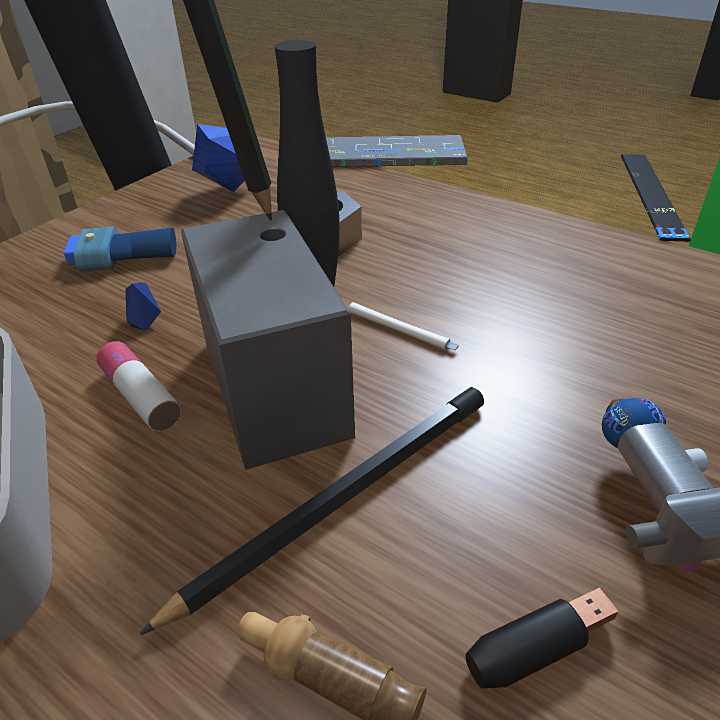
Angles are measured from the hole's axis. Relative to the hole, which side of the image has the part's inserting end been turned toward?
Right

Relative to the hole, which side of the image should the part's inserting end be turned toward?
Left
